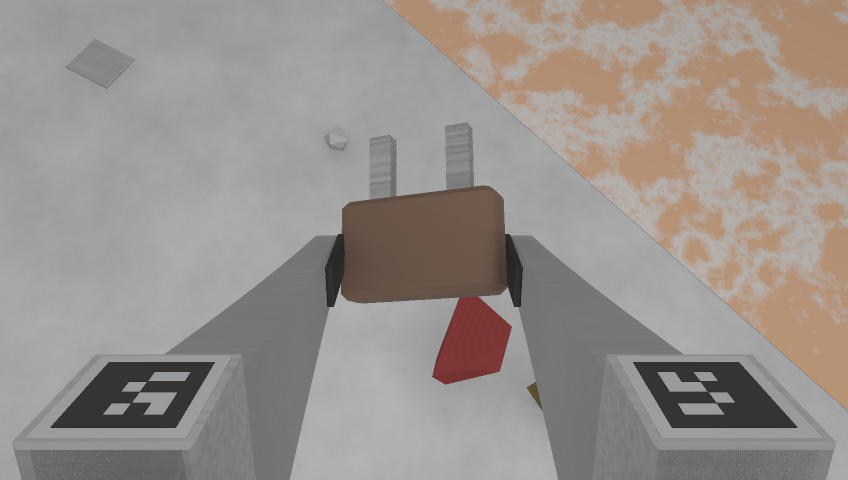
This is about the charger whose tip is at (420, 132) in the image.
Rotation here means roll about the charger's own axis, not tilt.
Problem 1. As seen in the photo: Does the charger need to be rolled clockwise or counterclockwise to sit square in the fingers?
Clockwise
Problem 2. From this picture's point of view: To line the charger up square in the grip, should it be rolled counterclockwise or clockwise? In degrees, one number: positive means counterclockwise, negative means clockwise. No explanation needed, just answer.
-21
